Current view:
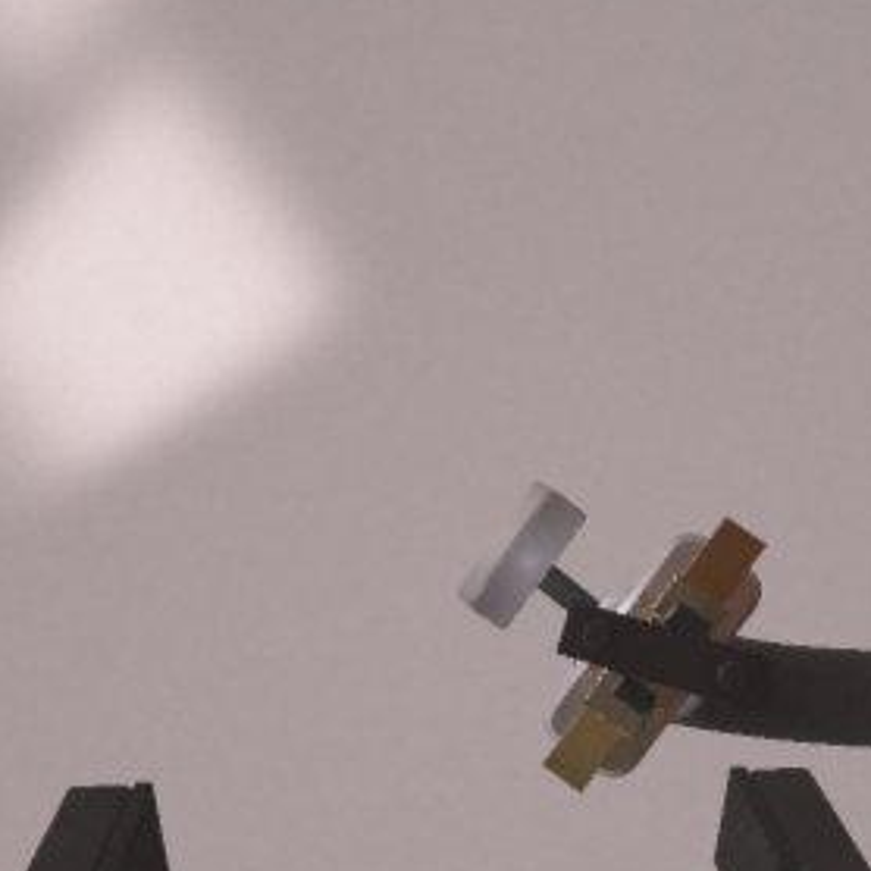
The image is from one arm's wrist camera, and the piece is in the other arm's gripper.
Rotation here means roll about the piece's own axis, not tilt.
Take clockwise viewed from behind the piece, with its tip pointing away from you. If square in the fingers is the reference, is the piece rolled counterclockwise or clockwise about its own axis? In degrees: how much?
clockwise, 19.2 degrees
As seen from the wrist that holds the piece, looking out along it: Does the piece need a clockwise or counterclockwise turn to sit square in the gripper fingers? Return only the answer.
counterclockwise
